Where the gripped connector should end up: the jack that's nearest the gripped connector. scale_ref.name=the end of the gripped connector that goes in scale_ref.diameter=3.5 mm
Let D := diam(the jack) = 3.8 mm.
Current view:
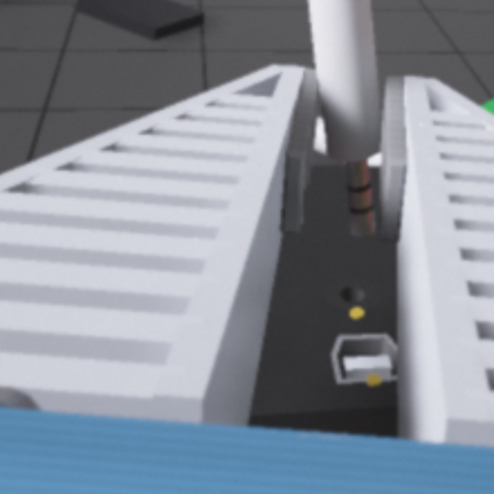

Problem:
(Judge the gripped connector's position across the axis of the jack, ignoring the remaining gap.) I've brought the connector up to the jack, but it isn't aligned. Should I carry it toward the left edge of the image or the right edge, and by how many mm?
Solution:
The left edge, 0.9 mm

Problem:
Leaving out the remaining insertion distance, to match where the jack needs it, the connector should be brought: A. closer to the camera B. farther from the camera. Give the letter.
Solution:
B

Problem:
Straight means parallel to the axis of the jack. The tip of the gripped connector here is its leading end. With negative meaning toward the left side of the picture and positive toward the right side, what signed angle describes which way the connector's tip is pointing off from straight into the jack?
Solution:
+10°

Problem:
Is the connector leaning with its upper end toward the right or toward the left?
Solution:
Its upper end is leaning toward the left.
